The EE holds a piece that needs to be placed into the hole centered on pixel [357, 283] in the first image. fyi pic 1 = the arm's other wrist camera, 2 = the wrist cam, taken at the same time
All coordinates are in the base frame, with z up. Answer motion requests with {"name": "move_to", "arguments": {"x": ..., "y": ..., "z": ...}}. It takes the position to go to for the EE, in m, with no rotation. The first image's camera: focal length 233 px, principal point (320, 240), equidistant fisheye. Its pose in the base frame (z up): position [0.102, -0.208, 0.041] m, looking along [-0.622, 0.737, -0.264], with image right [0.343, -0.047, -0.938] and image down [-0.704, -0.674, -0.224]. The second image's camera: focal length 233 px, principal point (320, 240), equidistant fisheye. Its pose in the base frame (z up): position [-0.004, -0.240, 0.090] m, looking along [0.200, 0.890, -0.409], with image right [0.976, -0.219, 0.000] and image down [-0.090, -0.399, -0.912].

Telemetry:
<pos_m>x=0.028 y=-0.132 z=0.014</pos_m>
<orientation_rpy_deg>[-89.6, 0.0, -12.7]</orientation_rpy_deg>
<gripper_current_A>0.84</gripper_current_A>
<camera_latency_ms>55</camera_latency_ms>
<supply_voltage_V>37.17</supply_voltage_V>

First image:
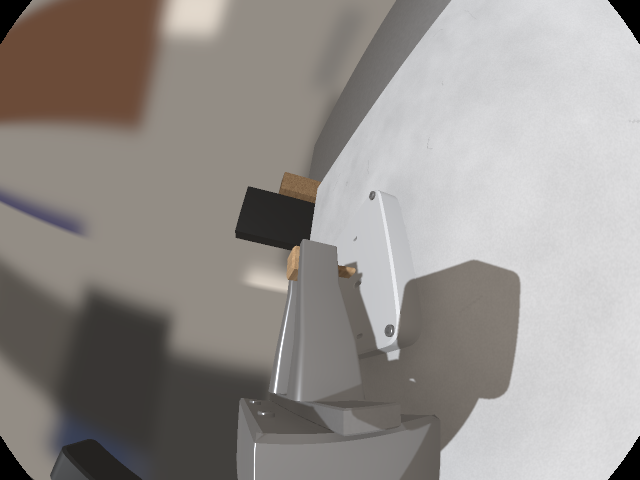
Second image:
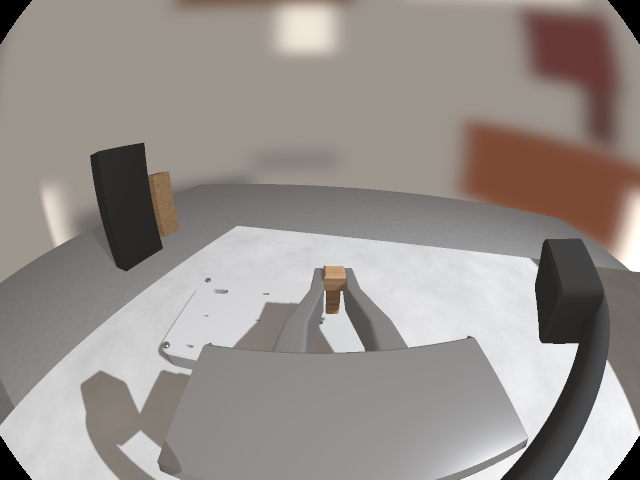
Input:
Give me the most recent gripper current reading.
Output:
0.84 A
